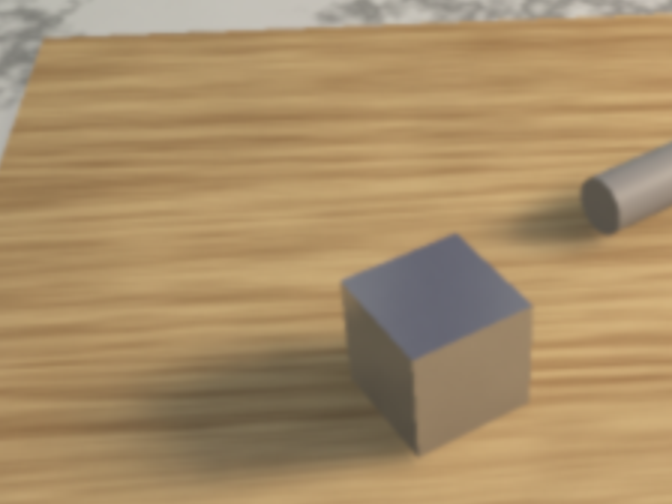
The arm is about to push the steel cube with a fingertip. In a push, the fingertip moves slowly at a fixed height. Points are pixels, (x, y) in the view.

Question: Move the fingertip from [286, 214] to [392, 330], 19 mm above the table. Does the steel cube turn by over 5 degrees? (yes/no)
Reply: yes
